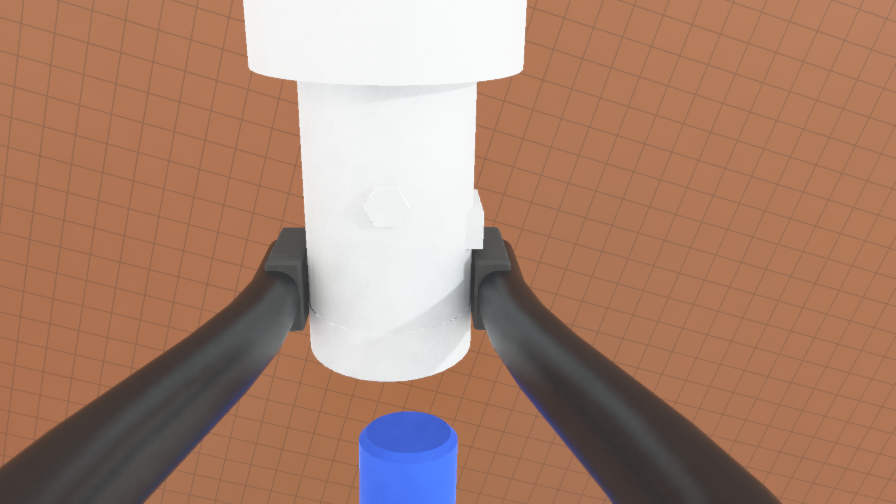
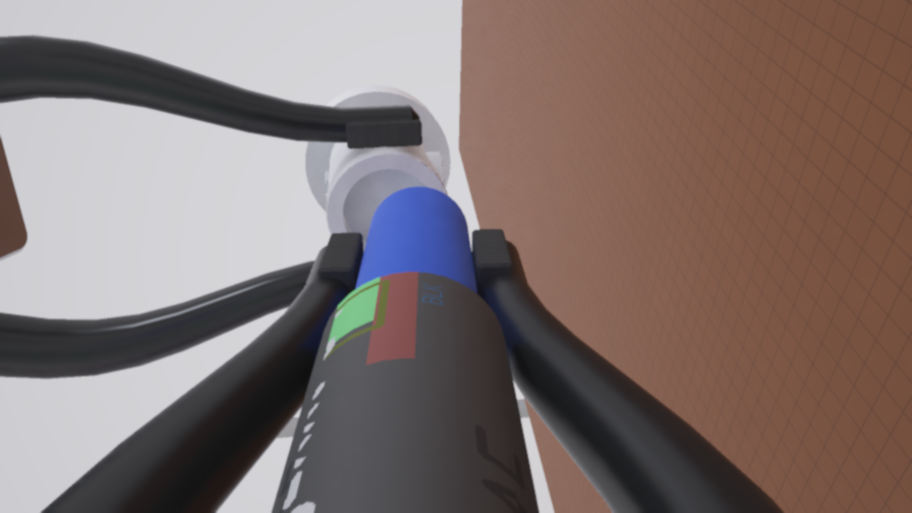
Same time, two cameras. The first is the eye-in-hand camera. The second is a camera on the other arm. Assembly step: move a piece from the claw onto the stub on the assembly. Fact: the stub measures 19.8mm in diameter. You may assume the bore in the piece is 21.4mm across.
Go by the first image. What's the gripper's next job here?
Swing the piece's back end 7° to the far side, pivoting on its leading end. Move the piece 3 mm right and 7 mm to the far side. Then guide it straight on.
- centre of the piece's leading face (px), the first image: (391, 340)
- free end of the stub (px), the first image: (408, 431)
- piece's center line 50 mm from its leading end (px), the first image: (387, 59)
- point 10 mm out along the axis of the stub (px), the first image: (409, 385)
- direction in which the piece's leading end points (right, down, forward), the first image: [-0.02, 0.93, 0.36]
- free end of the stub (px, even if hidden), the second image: (419, 231)
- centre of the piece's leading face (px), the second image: (389, 214)
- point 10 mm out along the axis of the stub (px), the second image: (419, 216)
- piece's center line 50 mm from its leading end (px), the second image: (378, 164)
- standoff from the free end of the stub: 22 mm
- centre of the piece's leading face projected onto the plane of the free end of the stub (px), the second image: (383, 248)
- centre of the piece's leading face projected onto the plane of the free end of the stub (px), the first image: (390, 450)
